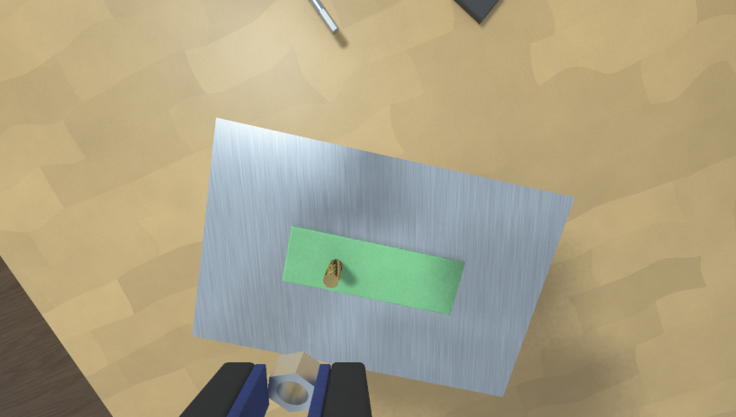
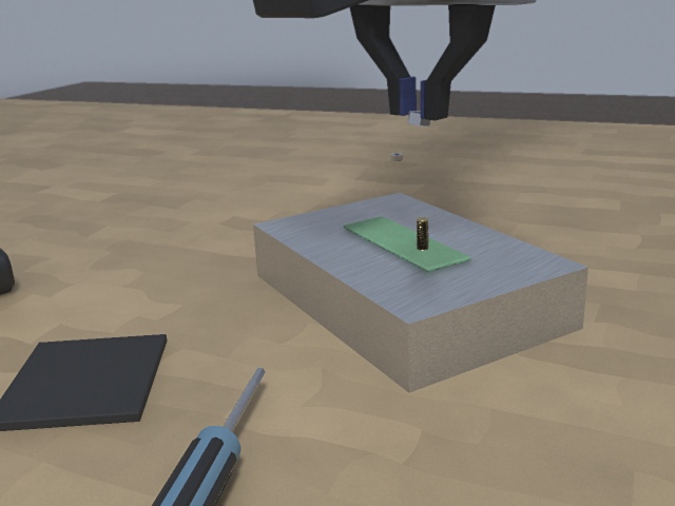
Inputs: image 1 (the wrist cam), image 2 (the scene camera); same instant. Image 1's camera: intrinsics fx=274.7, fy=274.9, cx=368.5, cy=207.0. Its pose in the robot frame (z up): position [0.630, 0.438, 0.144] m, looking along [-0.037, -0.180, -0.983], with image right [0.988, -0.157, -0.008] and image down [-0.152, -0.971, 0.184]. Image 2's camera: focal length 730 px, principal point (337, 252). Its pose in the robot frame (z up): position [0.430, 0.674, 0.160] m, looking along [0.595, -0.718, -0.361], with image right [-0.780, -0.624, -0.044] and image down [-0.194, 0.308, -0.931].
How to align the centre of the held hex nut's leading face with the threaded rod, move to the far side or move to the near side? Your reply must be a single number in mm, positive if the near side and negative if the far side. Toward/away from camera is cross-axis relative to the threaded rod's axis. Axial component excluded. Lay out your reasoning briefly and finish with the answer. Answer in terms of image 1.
Image 1: leading end at (301, 369), threaded rod at (330, 281)
Image 2: leading end at (418, 124), threaded rod at (422, 218)
Let g be the gap along the axis, d the offset away from image 1's camera, and s the offset to the right in image 1
s ≈ -0.2 mm
In image 1 it looks 18.5 mm out along the axis: 0.45 g + 0.89 d = 18.5
In image 2 it looks 42.7 mm out along the axis: 0.95 g + 0.16 d + 0.28 s = 42.7
Solving: g = 45.4 mm, d = -2.2 mm
Final answer: -2.2
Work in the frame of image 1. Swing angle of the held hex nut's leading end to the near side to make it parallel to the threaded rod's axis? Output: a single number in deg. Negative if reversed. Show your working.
If it were straight, the held hex nut would be seen about 43° from end-on
It's seen about 53° from end-on
Its rear end leans 53 - 43 = 10° to the far side, so its leading end points to the near side
Final answer: -10
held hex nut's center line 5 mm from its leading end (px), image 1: (292, 392)
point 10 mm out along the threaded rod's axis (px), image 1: (326, 294)
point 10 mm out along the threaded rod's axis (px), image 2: (422, 198)
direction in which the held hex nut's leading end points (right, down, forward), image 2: [-0.15, 0.93, 0.33]
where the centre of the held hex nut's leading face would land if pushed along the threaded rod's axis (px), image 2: (418, 219)
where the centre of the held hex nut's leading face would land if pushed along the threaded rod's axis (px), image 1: (332, 275)
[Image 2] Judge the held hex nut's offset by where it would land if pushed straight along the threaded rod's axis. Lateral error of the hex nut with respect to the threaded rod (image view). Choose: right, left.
Left
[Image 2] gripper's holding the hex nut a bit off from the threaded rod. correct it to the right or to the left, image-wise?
to the right
